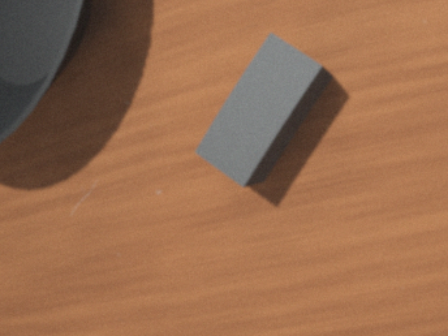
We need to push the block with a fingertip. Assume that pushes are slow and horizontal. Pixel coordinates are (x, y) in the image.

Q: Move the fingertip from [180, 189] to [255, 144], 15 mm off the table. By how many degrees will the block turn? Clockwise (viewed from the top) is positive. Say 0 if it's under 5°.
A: -11

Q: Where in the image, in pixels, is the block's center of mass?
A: [266, 111]

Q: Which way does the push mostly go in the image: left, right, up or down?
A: right
